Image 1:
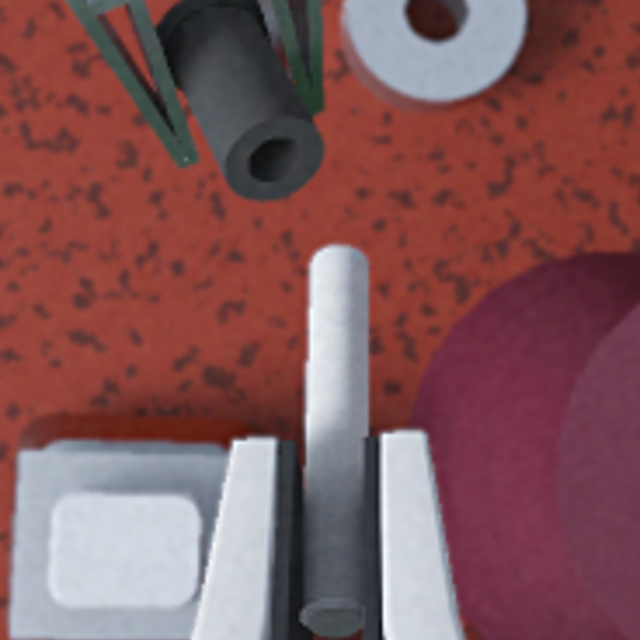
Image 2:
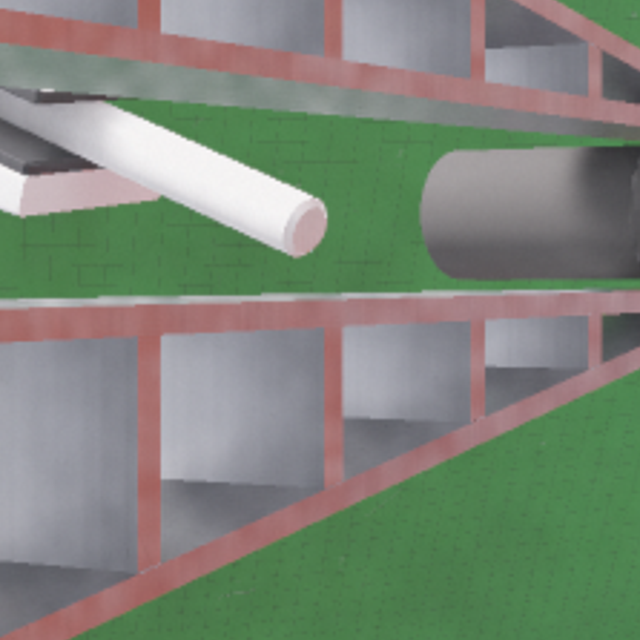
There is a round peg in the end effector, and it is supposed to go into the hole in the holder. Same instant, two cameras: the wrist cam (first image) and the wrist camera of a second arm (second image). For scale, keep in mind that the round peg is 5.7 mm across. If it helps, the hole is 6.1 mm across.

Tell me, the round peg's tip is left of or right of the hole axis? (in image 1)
Right
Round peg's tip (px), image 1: x=340, y=261
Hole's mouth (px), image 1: x=274, y=160
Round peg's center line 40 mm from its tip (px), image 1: x=334, y=607
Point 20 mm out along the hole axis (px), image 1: x=339, y=282
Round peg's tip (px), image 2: x=309, y=229
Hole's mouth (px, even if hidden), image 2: x=460, y=215
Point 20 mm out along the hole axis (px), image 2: x=285, y=217
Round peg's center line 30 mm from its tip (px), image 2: x=80, y=123
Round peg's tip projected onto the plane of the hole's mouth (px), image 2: x=462, y=228
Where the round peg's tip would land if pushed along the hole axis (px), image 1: x=285, y=157
